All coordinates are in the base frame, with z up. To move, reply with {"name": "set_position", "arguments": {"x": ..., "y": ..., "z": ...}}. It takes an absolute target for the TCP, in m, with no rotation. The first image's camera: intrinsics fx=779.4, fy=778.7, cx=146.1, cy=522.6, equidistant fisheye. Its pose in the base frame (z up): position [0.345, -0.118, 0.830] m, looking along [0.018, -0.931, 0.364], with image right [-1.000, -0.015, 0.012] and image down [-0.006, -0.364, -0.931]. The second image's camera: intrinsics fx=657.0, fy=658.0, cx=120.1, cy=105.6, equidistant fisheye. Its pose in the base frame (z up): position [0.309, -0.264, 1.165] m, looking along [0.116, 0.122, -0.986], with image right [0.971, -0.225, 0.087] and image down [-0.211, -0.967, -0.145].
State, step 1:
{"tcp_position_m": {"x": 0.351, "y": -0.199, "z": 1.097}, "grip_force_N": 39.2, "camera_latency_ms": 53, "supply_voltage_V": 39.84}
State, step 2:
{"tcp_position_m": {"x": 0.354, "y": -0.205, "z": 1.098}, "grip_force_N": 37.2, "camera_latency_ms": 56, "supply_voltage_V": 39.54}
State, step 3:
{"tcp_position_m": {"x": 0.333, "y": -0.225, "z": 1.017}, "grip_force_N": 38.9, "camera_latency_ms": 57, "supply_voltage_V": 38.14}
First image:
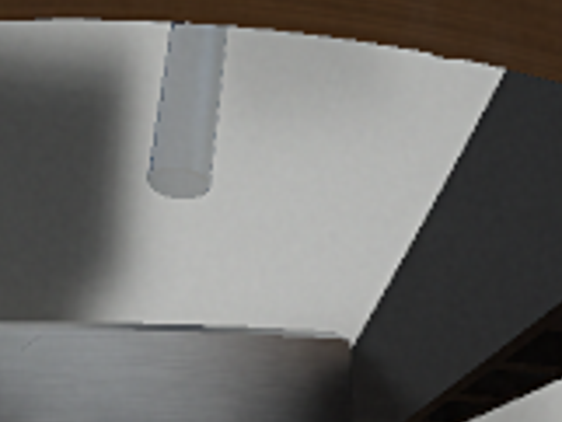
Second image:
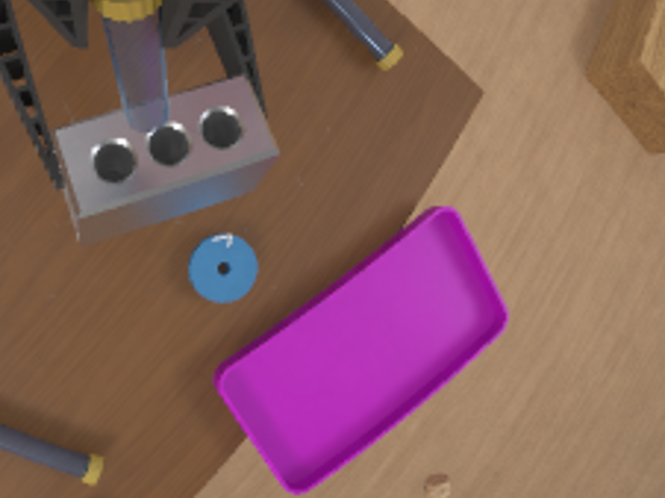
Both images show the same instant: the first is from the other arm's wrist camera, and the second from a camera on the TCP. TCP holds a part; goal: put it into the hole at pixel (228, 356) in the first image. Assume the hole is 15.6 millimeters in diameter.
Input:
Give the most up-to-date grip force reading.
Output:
38.9 N
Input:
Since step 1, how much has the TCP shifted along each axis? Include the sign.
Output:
{"x": -0.018, "y": -0.026, "z": -0.080}
